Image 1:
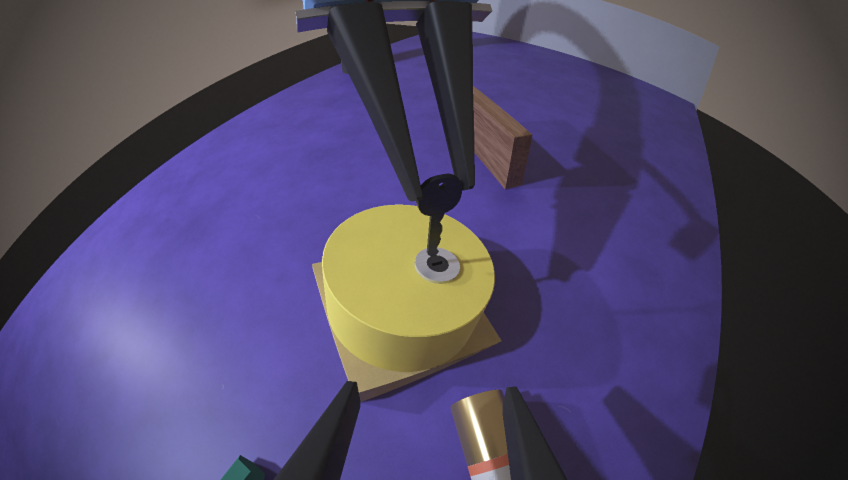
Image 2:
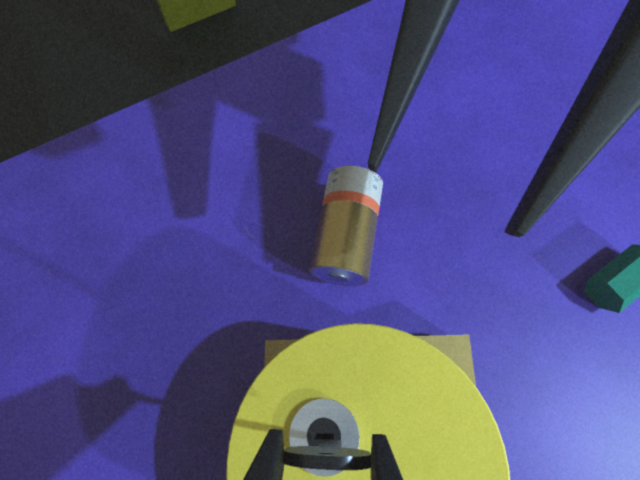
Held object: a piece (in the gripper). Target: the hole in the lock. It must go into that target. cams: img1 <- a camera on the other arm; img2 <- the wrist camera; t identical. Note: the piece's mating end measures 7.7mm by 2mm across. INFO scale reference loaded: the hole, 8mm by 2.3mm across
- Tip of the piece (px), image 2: (331, 442)
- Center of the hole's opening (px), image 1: (437, 263)
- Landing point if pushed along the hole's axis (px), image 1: (430, 263)
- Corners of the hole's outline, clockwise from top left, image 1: (431, 263), (442, 260), (444, 263), (432, 266)

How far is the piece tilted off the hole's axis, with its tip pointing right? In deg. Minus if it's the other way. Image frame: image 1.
5

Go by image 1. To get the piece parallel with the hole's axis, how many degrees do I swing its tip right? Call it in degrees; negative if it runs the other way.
-5

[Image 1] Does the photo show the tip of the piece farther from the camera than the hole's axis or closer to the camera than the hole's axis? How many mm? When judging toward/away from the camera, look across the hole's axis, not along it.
1 mm closer
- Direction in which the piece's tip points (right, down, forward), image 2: [0.06, 0.36, 0.93]

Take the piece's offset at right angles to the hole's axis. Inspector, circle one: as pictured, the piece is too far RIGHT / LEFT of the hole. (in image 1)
Left

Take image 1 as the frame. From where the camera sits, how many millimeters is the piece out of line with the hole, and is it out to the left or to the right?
4 mm, to the left
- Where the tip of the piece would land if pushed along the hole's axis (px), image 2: (334, 440)
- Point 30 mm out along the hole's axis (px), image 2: (308, 444)
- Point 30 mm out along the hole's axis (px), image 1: (448, 227)

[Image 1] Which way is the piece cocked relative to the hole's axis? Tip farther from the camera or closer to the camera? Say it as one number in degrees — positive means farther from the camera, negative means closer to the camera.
5
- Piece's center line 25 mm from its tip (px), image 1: (436, 225)
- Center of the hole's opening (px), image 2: (323, 436)
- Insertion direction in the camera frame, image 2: [0.18, 0.35, 0.92]
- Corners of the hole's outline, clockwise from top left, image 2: (313, 433), (333, 433), (333, 439), (313, 439)

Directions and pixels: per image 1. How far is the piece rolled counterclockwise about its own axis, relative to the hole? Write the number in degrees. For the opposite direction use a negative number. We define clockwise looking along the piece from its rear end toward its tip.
-2
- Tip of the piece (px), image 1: (432, 255)

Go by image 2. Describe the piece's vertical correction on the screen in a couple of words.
Move it up

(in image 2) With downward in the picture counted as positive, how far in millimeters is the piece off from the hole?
+1 mm
